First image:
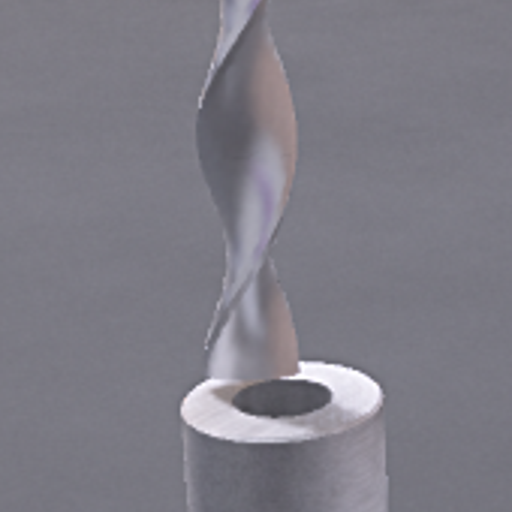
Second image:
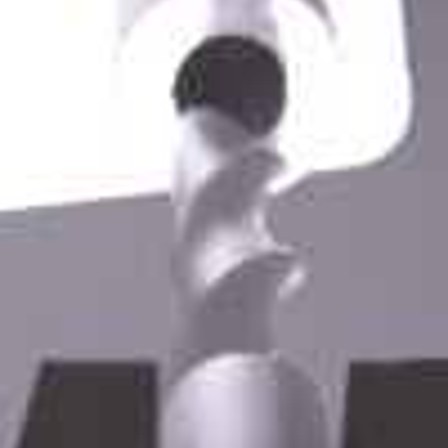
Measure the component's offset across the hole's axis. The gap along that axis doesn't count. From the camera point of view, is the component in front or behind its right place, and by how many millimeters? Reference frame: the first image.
Behind, 3.6 mm
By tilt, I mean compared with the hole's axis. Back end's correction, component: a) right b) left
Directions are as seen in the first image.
b
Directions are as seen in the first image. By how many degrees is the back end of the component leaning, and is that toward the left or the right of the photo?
1.8°, toward the right.
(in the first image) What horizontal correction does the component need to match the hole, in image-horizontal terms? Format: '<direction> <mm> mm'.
right 3.0 mm
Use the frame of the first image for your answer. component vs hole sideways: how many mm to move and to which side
3.0 mm, right
